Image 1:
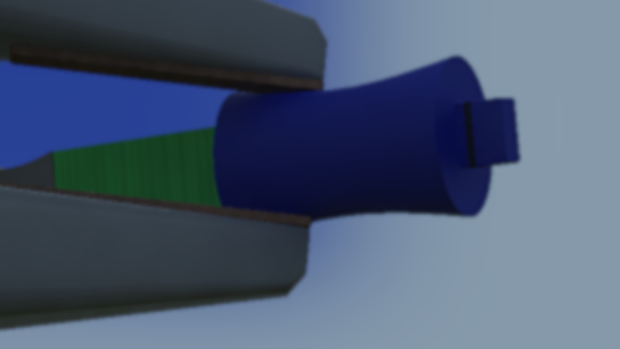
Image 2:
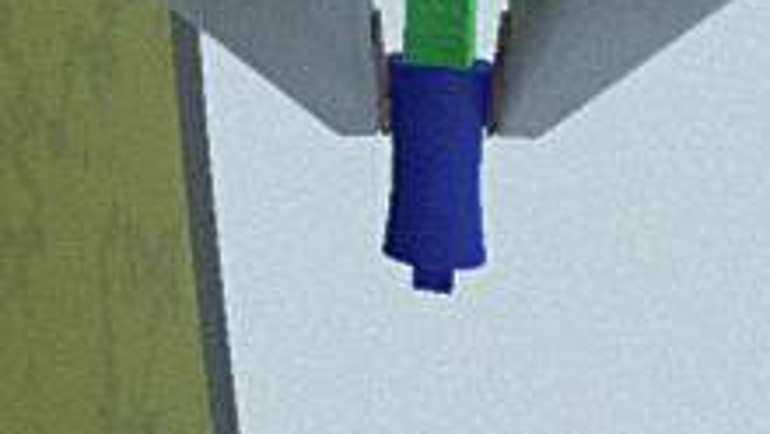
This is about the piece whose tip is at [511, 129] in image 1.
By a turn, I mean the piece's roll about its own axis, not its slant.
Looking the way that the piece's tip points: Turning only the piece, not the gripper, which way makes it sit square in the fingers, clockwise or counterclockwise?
counterclockwise
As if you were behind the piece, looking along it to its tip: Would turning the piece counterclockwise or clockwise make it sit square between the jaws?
counterclockwise
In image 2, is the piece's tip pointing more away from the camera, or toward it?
away
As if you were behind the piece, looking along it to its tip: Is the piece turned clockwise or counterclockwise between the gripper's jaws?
clockwise
